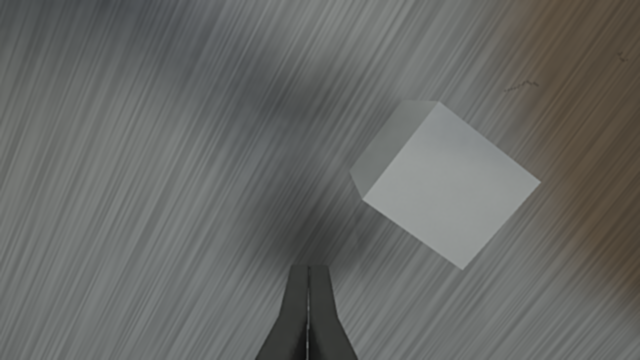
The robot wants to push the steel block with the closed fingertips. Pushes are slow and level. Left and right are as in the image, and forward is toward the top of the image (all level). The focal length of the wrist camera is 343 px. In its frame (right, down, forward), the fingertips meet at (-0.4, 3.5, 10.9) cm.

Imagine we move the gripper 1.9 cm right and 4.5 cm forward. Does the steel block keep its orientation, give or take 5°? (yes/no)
no
